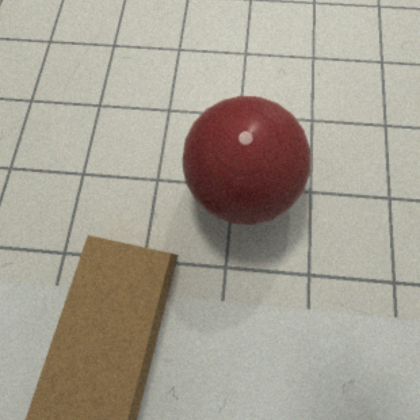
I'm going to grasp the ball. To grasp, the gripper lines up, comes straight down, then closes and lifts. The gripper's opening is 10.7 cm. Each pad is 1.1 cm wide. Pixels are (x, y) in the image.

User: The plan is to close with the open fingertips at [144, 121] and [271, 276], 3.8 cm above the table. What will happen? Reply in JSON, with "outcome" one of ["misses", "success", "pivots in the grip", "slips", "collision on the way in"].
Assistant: {"outcome": "slips"}
